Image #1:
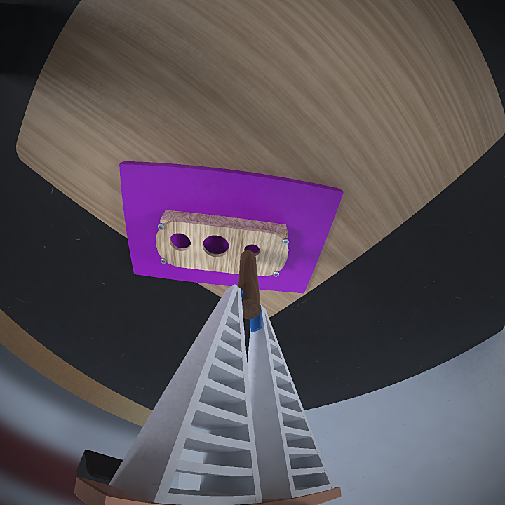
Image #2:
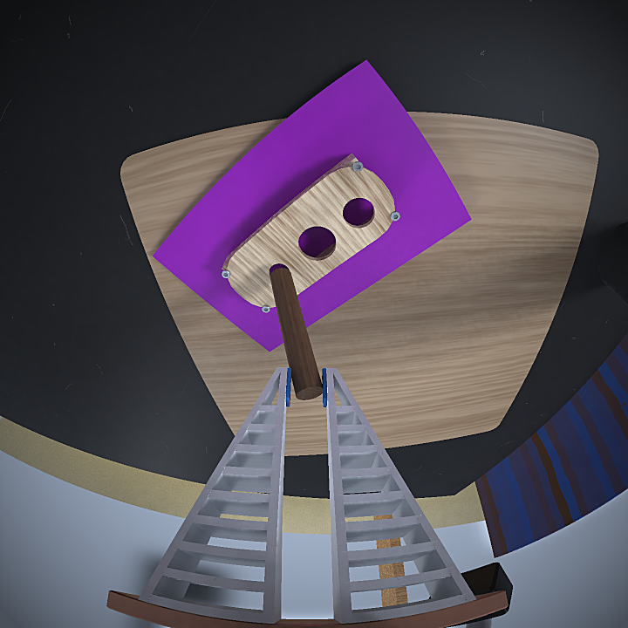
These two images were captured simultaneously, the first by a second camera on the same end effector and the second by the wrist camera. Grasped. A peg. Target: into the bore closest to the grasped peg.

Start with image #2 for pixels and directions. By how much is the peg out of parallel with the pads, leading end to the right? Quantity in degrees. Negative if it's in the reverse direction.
-13

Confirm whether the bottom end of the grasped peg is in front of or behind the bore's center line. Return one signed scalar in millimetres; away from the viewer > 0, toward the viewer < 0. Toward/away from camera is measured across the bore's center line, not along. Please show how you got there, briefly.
Image #2: leading end at [280, 276], bore at [279, 272]
Image #1: leading end at [248, 257], bore at [251, 250]
Let g be the gap along the axis, d the offset away from image #2's camera, and s the offset to the right in image #2
s ≈ 1.0 mm
In image #2 it looks 1.7 mm out along the axis: 0.51 g + 0.86 d = 1.7
In image #1 it looks 5.3 mm out along the axis: 0.61 g - 0.39 d - 0.69 s = 5.3
Solving: g = 8.0 mm, d = -2.8 mm
So: -2.8

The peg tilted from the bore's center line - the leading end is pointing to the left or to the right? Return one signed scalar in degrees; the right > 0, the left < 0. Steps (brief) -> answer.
Leading end at [280, 276]
50 mm back along its center line: [298, 349]
If it were straight, that would be at [271, 335]
The difference has a component of 29.0 px to the right
At about 2.24 px/mm, that's 29.0 / 2.24 = 12.9 mm
Its tail end leans asin(12.9 / 50) = 15° that way, so its leading end points to the left
So: -15

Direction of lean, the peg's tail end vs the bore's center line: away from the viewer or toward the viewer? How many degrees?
10° away
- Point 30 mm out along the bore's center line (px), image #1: [252, 276]
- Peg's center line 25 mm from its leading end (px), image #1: [248, 270]
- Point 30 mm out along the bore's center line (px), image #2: [274, 302]
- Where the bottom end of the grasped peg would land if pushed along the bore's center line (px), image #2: [281, 269]
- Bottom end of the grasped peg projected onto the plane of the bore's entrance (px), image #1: [248, 251]

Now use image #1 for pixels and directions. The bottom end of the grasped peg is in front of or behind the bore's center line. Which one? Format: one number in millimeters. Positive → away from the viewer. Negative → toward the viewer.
0.5
